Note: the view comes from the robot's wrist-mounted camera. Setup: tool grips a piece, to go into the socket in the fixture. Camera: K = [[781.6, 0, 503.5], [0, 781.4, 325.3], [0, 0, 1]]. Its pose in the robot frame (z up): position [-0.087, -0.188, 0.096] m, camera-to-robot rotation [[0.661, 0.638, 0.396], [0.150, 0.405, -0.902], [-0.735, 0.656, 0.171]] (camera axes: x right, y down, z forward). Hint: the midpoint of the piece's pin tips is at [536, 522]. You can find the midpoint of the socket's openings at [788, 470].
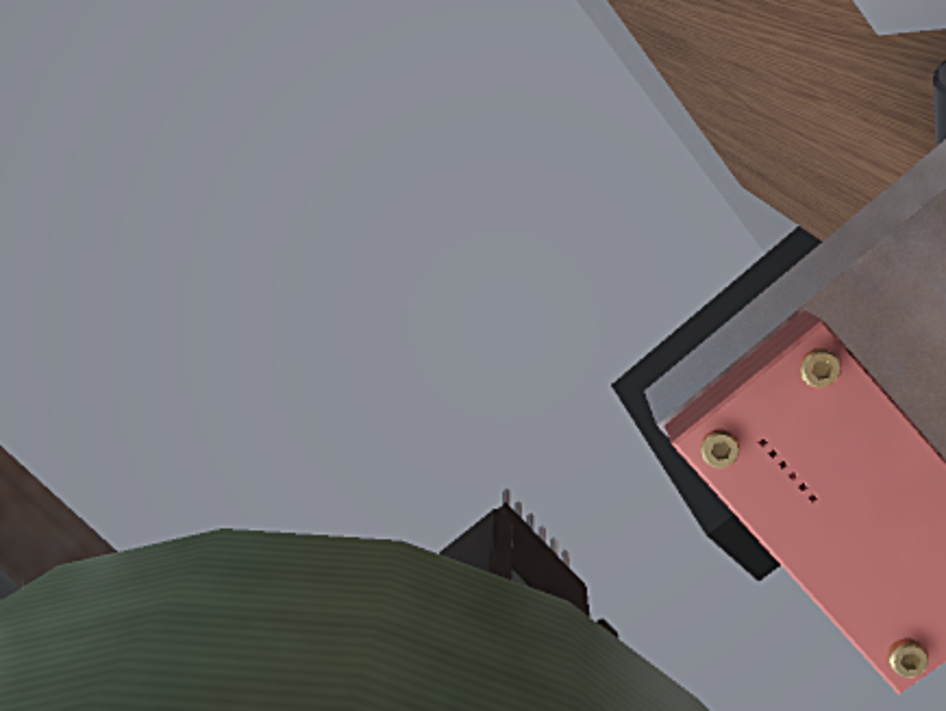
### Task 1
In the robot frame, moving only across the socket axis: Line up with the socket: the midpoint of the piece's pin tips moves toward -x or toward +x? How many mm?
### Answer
25 mm +x
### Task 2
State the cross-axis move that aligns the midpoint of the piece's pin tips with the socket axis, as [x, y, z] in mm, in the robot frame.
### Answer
[25.1, 9.1, -30.9]
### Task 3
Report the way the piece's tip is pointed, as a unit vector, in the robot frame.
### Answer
[0.24, -0.97, -0.02]
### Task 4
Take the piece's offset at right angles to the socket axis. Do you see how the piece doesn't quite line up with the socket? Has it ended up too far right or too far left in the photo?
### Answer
It's ended up too far left.
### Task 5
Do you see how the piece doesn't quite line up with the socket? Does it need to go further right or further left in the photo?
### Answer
It needs to go further right.
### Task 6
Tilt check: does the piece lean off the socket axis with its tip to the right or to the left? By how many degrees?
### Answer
1° left
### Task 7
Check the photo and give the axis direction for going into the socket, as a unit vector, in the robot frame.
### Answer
[0.34, -0.94, 0.00]
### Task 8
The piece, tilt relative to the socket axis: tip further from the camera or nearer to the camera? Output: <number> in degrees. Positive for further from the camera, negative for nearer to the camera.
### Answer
-6
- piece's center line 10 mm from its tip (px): [536, 560]
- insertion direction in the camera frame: [0.09, -0.16, 0.98]
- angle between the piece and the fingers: 0°
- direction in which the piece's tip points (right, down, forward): [0.03, -0.25, 0.97]
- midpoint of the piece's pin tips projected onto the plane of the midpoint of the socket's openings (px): [541, 469]
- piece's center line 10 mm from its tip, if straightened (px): [532, 553]
